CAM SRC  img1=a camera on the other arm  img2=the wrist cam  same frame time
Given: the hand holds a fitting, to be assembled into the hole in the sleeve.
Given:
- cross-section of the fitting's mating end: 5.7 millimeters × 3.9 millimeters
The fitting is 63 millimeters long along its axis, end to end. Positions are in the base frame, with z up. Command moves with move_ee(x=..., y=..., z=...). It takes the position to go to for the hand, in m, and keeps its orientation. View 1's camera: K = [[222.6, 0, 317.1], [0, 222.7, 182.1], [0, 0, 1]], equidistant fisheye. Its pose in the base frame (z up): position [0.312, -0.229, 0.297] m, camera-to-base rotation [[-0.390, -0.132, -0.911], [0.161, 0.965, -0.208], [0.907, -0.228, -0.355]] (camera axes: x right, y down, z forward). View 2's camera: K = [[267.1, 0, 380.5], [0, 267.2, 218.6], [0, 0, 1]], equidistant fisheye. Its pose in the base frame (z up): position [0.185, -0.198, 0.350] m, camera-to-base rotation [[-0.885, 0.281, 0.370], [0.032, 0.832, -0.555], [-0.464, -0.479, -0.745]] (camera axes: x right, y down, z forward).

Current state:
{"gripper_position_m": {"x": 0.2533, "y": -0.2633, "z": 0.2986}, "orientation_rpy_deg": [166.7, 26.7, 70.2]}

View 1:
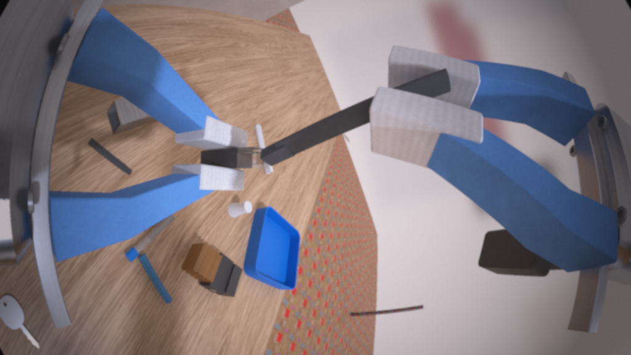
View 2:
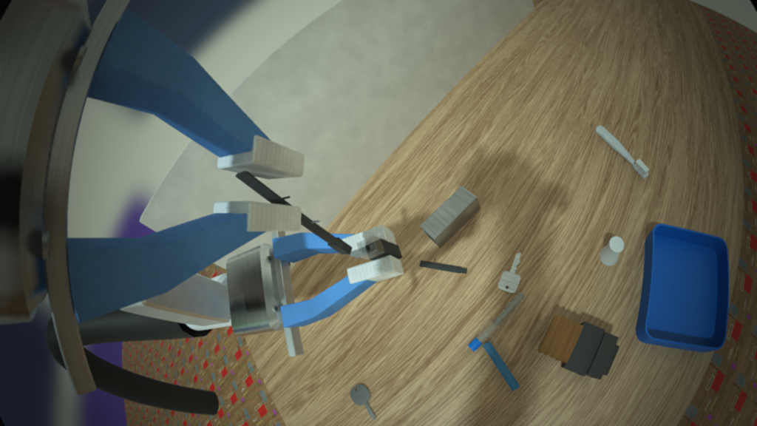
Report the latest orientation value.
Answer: [166.7, 26.7, 70.2]
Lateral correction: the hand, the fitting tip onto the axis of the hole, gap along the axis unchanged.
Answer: move_ee(x=0.2464, y=-0.2650, z=0.2991)
